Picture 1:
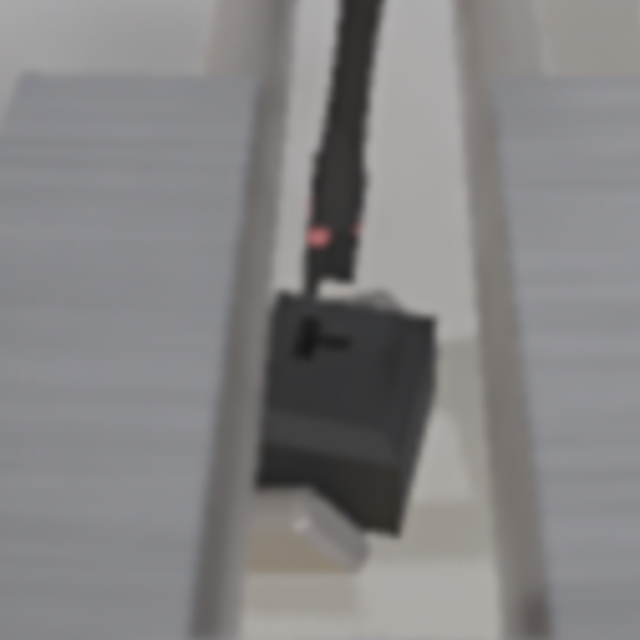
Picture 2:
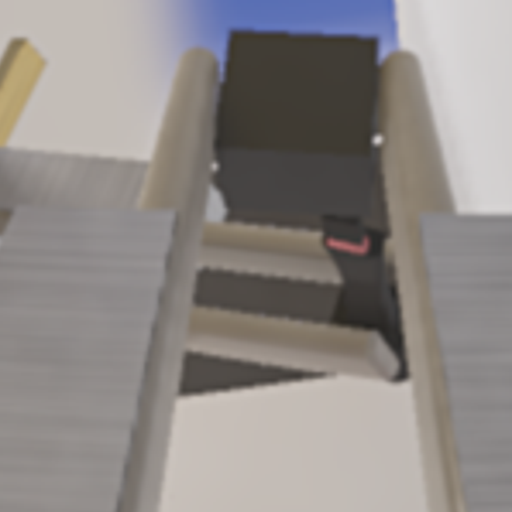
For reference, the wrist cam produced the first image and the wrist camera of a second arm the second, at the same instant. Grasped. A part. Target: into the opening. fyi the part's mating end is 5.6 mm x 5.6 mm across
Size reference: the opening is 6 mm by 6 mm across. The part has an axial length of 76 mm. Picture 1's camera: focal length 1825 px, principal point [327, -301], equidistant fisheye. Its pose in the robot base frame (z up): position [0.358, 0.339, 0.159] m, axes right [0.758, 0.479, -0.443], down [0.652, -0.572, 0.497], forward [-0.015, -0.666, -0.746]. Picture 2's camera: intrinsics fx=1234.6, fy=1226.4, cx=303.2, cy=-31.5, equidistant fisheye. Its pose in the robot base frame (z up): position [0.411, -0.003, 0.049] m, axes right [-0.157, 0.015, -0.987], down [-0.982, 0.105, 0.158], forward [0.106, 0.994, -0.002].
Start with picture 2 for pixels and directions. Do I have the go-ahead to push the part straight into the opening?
No. Swing the part's back end 4.9° left and 4.1° to the near side, pivoting on its tip. Turn it 12.3° clockwise, as seen from its back end. Move the part 2.9 mm left. Then guide it straight in.
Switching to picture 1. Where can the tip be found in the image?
[328, 276]
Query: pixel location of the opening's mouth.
[323, 339]
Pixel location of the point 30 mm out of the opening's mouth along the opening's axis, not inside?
[314, 168]
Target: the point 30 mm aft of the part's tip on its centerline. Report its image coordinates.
[351, 81]
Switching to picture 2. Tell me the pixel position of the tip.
[344, 204]
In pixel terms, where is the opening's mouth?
[322, 178]
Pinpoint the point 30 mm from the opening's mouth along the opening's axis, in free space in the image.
[329, 266]
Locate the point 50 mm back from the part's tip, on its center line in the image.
[372, 310]
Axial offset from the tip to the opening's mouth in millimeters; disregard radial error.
8.0 mm
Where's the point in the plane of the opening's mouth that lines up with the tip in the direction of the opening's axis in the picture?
[343, 178]
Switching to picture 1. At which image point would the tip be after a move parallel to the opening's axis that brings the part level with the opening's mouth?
[330, 318]
